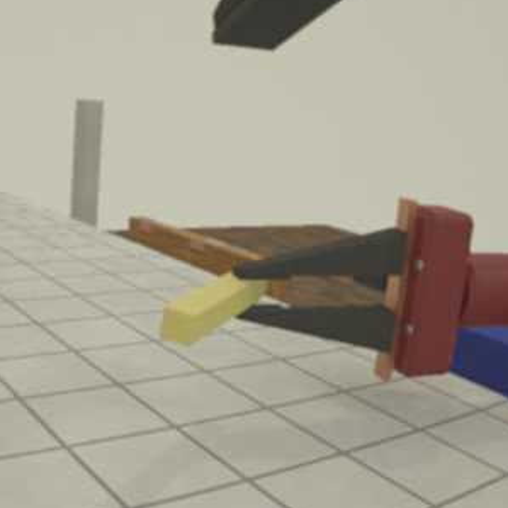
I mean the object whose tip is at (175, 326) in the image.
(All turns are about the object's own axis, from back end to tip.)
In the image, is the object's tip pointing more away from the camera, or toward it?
Toward
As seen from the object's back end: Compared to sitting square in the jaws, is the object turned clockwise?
No
